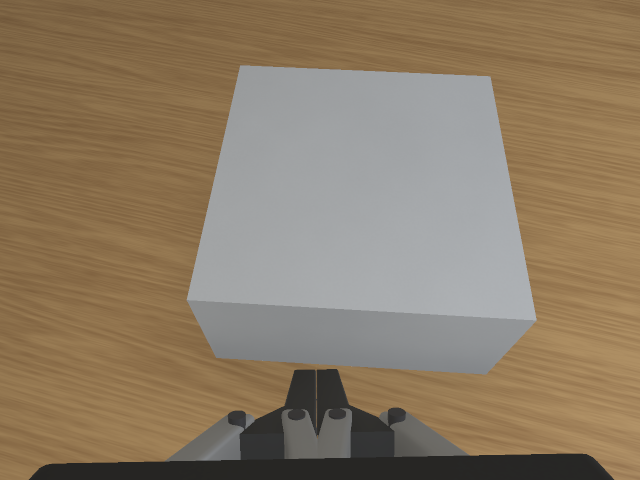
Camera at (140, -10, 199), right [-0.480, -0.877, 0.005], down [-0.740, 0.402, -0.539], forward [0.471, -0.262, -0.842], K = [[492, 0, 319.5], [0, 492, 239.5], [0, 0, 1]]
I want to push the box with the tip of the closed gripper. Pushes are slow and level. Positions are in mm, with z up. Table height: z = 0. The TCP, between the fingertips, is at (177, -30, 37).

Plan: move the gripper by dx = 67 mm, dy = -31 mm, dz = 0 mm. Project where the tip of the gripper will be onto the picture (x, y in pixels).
(303, 212)

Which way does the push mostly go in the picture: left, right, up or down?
up

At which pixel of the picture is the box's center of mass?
(357, 212)

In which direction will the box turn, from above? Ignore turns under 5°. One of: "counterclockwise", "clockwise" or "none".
clockwise
